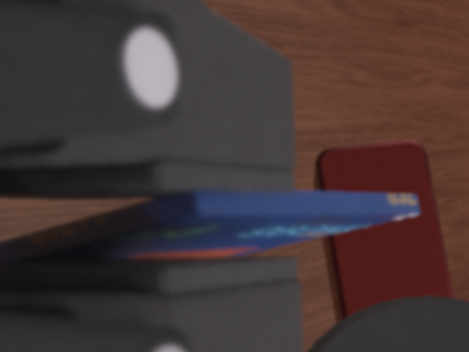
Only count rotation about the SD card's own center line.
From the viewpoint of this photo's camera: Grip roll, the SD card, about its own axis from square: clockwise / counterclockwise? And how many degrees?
10° counterclockwise

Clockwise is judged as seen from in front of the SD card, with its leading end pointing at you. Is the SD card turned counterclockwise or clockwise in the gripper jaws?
clockwise

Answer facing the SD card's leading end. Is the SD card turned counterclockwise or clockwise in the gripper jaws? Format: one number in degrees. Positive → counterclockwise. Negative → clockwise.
-10

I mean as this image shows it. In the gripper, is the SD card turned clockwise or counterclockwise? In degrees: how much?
10° counterclockwise
